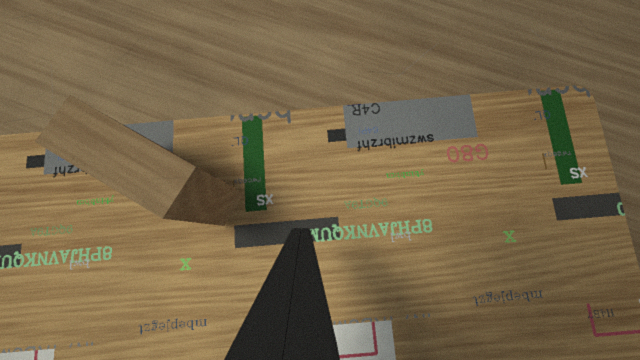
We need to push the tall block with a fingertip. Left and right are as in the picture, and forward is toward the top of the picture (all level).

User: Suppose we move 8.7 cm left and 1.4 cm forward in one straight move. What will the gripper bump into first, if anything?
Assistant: The tall block
